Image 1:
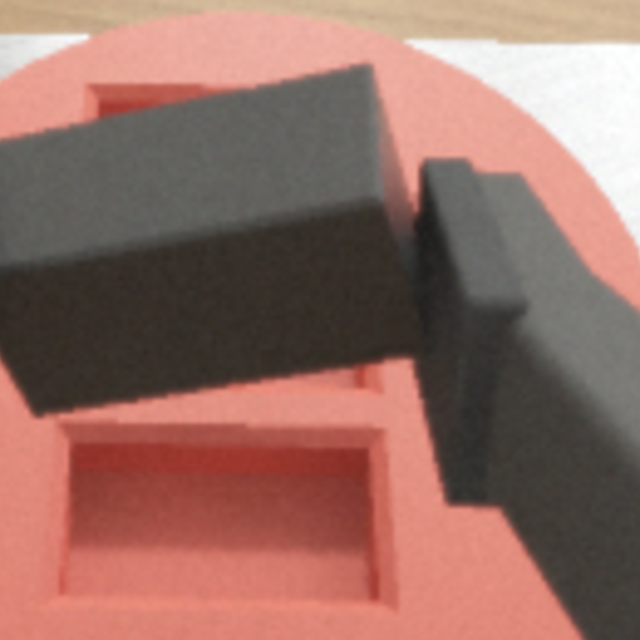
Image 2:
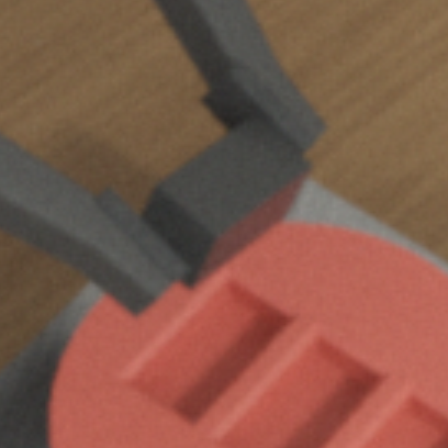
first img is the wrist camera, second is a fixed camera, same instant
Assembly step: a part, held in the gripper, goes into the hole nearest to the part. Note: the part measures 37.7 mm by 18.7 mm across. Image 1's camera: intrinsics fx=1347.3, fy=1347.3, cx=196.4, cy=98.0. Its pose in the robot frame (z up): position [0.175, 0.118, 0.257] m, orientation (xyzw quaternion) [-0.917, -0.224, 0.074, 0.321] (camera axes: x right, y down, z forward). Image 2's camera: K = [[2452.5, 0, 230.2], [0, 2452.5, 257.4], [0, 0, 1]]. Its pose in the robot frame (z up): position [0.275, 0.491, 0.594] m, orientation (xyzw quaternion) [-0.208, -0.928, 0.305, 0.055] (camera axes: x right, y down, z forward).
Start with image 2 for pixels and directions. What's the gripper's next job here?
Swing the part's rear end 21° left and 5° closer to the camera, pivoting on its lower end. Move the part 0.8 mm left and 0.7 mm farther from the camera. Then push it straight in.
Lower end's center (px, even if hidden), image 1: (230, 315)
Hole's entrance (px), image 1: (219, 513)
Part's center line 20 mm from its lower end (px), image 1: (166, 166)
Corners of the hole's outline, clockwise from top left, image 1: (69, 435), (371, 441), (381, 597), (56, 591)
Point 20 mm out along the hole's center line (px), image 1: (223, 445)
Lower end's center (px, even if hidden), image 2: (207, 230)
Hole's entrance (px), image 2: (210, 343)
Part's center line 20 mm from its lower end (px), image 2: (237, 173)
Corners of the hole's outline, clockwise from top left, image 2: (228, 272), (291, 312), (191, 417), (128, 375)
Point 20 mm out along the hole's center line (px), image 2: (207, 297)
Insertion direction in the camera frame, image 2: [0.03, 0.59, 0.81]
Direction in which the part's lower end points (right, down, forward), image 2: [-0.34, 0.63, 0.70]
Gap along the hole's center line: 47.6 mm
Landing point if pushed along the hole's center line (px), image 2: (214, 346)
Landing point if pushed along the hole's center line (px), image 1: (219, 504)

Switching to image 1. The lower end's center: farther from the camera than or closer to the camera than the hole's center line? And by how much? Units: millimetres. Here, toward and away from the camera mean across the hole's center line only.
Farther, 1.1 mm
